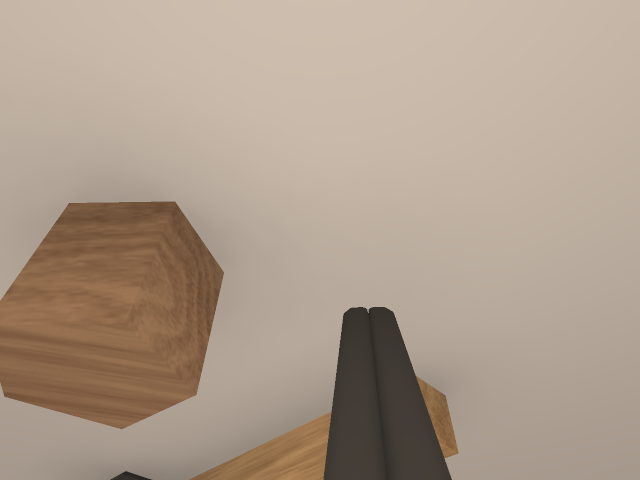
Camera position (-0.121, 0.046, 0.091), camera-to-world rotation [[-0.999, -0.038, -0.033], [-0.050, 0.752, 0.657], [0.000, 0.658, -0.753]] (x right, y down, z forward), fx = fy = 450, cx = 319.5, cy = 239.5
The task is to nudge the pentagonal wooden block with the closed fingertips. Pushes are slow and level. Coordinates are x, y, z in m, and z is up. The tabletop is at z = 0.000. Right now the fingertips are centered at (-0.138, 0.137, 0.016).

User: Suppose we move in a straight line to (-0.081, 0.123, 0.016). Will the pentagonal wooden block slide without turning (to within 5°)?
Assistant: No.

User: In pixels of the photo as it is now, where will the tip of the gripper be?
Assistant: (132, 267)
